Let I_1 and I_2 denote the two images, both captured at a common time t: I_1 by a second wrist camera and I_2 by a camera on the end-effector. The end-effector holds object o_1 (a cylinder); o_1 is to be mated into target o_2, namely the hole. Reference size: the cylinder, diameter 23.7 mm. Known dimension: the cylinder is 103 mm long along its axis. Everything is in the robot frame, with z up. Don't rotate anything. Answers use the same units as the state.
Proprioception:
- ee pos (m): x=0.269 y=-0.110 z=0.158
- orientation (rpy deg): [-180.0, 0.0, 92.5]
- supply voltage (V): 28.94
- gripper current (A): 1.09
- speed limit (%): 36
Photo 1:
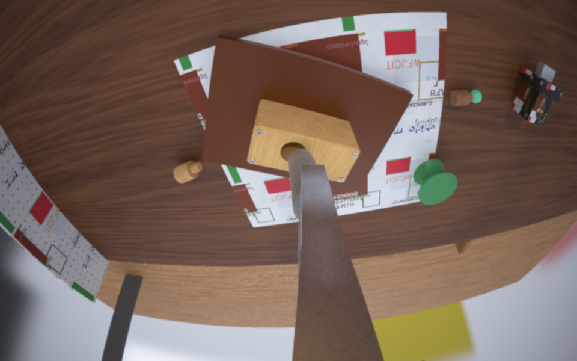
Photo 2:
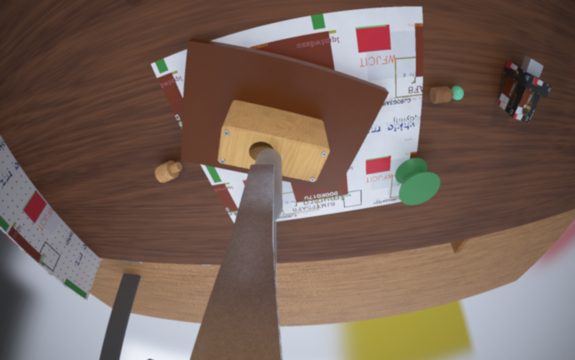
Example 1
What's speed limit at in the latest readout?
36%
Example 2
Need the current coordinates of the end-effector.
x=0.269 y=-0.110 z=0.158
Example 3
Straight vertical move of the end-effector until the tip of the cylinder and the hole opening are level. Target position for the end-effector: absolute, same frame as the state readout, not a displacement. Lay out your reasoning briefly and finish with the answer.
Now at x=0.269 y=-0.110 z=0.158
Move by x=0.000 y=0.000 z=-0.004
x: 0.269 + 0.000 = 0.269
y: -0.110 + 0.000 = -0.110
z: 0.158 - 0.004 = 0.154
Final answer: x=0.269 y=-0.110 z=0.154
